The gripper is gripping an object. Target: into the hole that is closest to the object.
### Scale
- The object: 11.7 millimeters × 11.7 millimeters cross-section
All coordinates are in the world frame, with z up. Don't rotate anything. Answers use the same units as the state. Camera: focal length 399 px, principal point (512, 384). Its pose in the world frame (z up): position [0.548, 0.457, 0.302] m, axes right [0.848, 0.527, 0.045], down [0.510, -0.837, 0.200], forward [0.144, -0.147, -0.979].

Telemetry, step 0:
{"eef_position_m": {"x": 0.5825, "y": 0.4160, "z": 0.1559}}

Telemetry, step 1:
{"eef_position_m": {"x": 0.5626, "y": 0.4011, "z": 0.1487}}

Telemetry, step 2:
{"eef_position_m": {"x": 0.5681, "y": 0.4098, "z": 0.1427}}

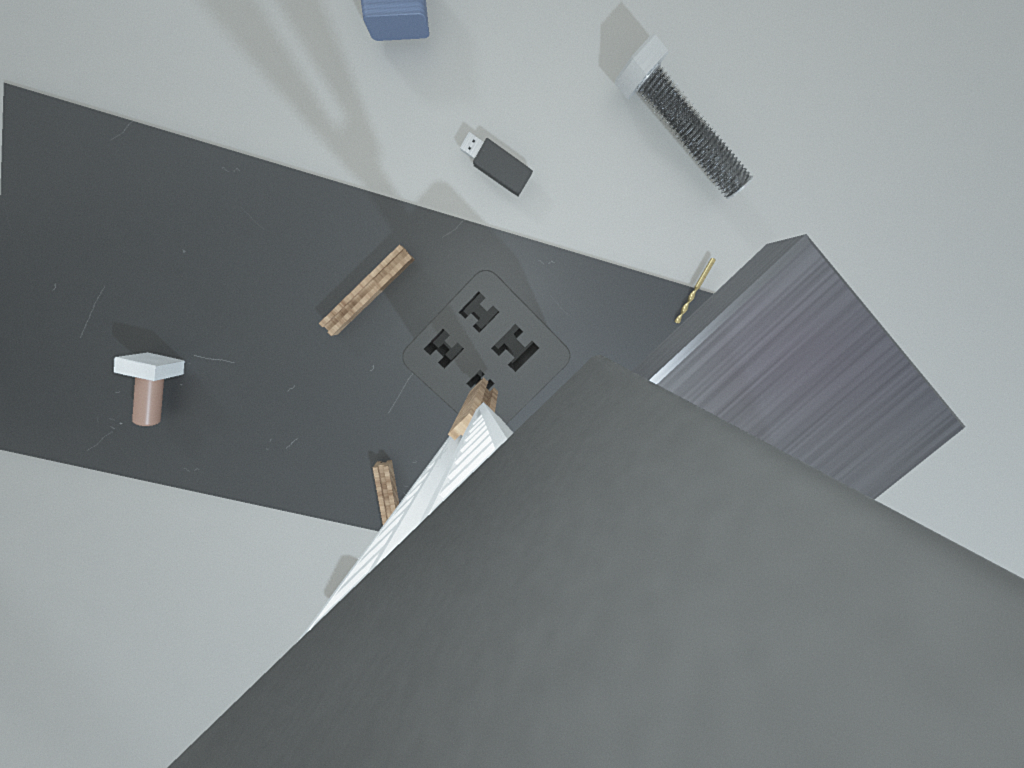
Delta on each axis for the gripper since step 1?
{"x": 0.0055, "y": 0.0087, "z": -0.0060}

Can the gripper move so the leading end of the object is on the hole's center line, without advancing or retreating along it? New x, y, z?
{"x": 0.5649, "y": 0.4105, "z": 0.1427}

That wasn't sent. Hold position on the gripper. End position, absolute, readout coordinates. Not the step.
{"x": 0.5681, "y": 0.4098, "z": 0.1427}
